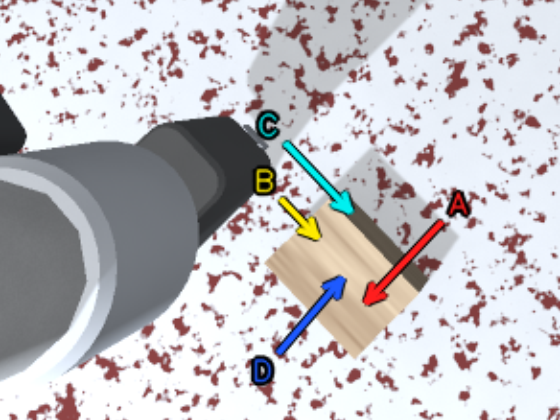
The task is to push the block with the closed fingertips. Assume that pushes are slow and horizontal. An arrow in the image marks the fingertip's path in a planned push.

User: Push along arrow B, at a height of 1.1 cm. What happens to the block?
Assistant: It slides along with almost no turn.
